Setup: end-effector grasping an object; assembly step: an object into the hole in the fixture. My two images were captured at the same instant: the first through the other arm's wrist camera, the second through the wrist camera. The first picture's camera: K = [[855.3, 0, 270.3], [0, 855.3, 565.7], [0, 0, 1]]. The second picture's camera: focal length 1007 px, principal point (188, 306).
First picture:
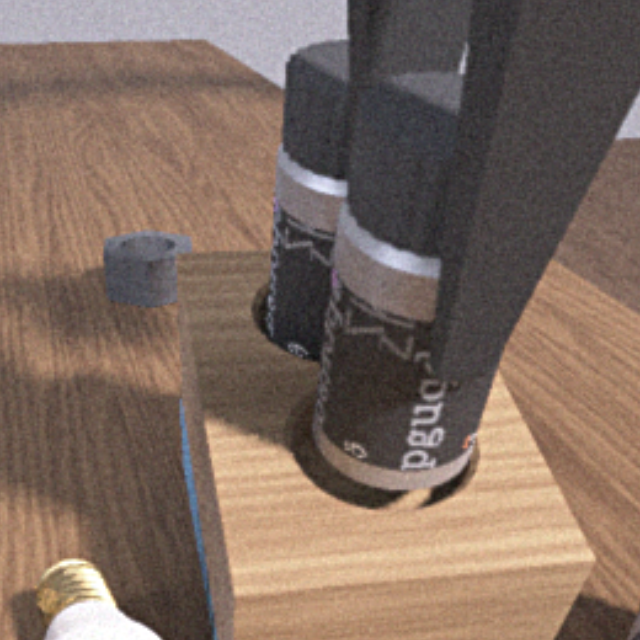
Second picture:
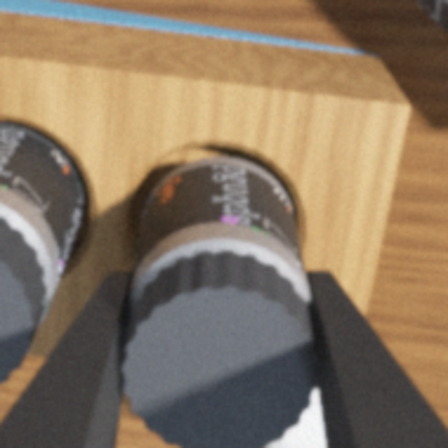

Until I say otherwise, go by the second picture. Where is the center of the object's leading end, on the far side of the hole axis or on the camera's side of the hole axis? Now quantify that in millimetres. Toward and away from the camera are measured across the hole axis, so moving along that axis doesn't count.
1.1 mm to the camera's side
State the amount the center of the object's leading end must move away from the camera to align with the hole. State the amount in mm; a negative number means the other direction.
1.1
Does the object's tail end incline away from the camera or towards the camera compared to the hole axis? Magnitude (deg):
0 degrees
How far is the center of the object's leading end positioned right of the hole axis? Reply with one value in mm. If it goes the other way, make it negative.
1.0
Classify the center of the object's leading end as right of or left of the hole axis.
right
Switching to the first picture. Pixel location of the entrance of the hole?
(381, 439)
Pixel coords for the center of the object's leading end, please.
(390, 441)
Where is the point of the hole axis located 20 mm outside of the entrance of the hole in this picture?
(401, 342)
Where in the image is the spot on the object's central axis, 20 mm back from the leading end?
(411, 344)
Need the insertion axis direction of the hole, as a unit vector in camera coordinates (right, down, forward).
[-0.05, 0.63, 0.77]
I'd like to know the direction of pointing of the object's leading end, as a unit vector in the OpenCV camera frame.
[-0.05, 0.63, 0.78]
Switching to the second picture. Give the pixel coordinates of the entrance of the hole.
(212, 231)
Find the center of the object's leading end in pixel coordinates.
(218, 226)
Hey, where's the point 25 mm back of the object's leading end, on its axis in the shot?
(219, 284)
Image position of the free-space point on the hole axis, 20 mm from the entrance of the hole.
(211, 278)
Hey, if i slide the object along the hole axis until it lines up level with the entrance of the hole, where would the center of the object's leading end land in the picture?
(218, 225)
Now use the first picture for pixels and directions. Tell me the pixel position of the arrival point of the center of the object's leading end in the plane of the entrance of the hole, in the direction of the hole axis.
(389, 442)
